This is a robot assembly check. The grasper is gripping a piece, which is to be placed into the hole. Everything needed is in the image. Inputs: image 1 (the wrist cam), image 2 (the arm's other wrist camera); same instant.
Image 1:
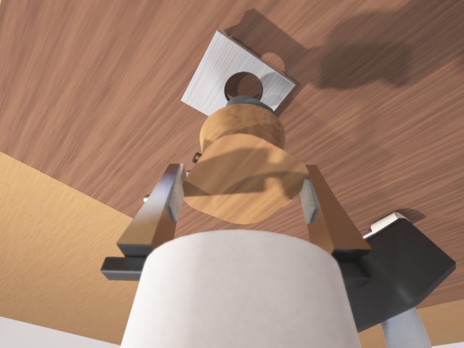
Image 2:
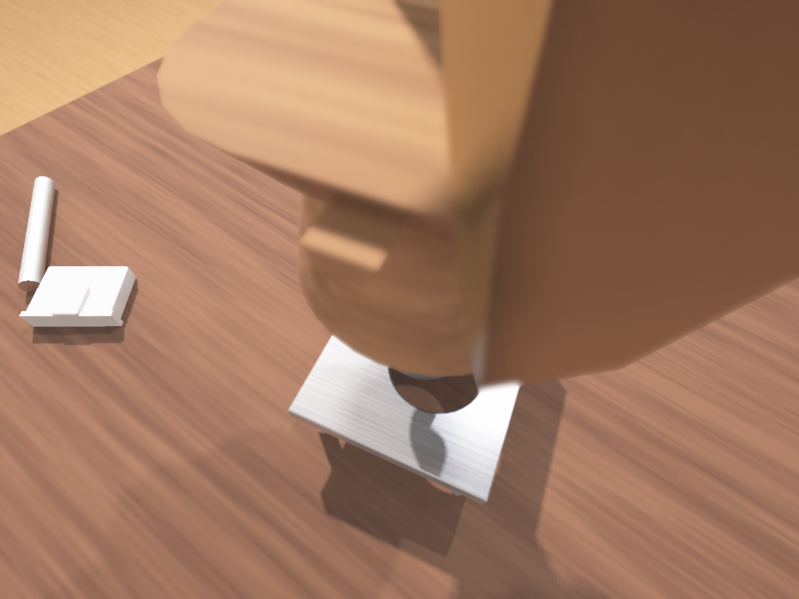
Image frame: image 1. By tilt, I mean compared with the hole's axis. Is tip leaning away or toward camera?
toward
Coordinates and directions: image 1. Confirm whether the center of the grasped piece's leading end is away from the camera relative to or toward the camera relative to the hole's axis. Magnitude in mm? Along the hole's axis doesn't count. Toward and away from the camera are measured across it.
Away, 5.2 mm
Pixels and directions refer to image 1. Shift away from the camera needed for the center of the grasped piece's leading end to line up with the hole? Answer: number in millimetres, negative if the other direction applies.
-5.2
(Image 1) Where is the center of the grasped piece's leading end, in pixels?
[242, 110]
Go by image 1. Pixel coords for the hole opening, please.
[243, 91]
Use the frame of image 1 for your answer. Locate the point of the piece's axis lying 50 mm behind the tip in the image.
[242, 159]
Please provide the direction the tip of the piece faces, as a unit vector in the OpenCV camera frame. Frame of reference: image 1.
[0.04, -0.71, 0.70]
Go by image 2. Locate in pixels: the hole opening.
[437, 365]
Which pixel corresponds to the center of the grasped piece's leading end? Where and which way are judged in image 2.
[425, 334]
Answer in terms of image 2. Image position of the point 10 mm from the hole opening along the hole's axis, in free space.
[441, 350]
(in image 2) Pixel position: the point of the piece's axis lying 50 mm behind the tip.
[444, 180]
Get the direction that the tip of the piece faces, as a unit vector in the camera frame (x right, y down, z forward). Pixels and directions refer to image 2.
[0.00, 0.53, 0.85]
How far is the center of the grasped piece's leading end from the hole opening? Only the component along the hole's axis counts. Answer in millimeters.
19.4 mm
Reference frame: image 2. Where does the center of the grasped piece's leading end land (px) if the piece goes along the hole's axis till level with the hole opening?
[419, 366]
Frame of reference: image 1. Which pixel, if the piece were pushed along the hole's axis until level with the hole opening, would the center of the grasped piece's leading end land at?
[242, 98]
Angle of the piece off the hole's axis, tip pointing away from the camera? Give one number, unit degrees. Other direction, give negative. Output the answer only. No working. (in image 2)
1
